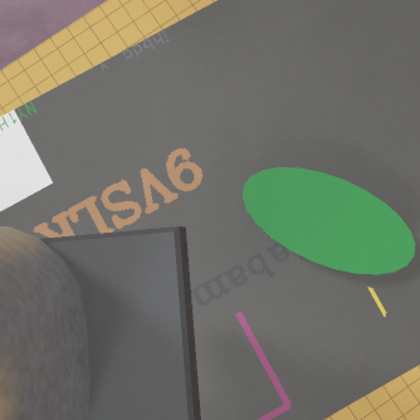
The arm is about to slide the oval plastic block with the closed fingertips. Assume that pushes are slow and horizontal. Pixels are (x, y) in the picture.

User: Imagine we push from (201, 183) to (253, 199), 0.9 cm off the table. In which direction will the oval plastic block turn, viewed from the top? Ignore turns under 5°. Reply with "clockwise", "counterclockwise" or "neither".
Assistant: neither
